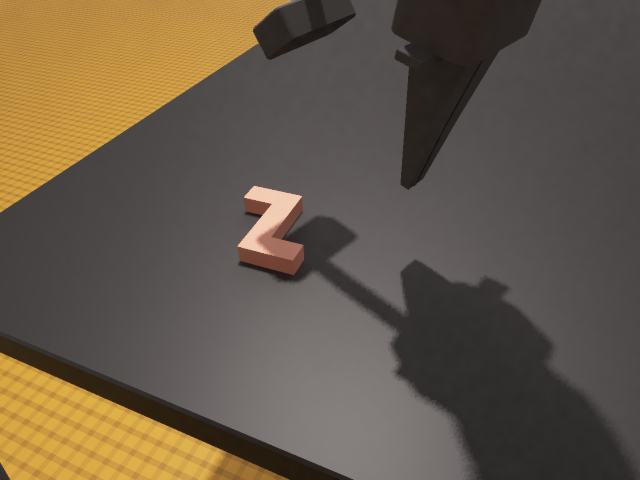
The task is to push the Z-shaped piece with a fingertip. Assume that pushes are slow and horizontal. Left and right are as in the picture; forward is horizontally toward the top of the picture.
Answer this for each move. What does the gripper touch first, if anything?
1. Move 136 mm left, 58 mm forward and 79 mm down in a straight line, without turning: The Z-shaped piece
